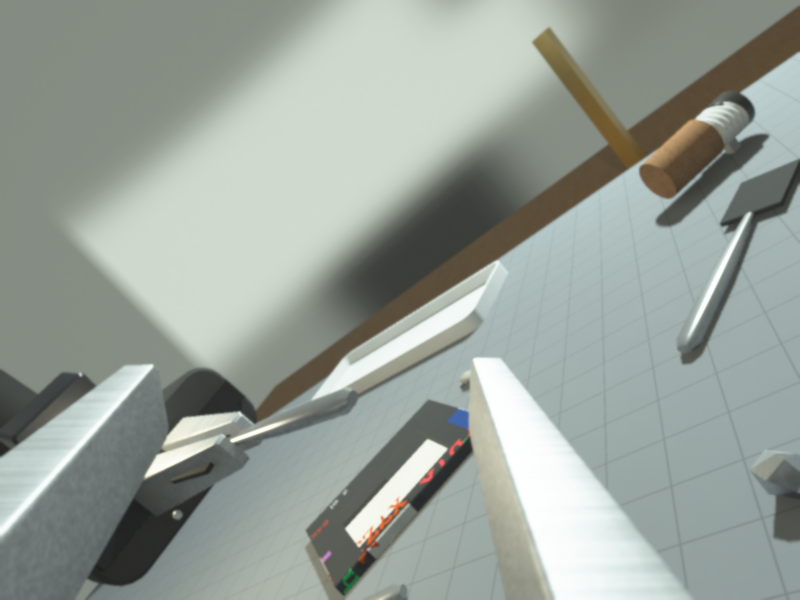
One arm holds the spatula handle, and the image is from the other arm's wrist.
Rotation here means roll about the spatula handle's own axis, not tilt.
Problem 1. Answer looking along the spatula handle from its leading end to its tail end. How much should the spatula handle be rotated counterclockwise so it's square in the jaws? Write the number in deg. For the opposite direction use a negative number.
-4.1
